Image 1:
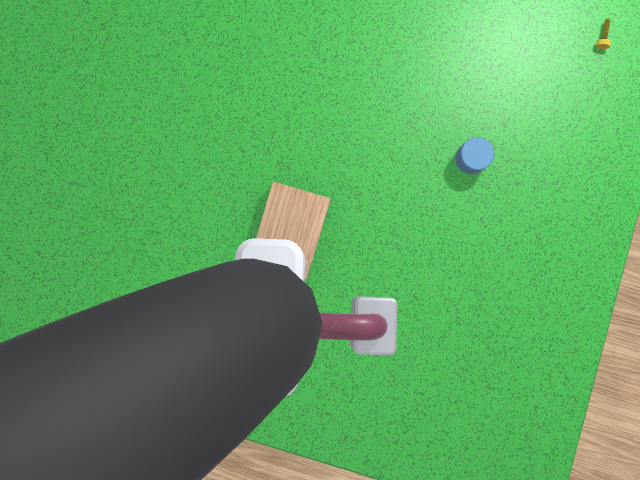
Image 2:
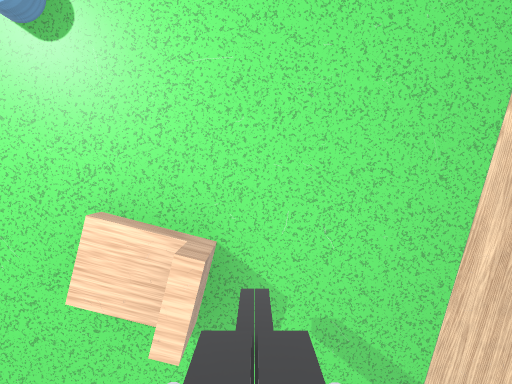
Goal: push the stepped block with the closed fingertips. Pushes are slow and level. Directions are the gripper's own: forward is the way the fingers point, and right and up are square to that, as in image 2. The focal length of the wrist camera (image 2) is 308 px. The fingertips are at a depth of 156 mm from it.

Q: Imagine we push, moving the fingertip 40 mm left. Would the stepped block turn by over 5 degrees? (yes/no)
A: no
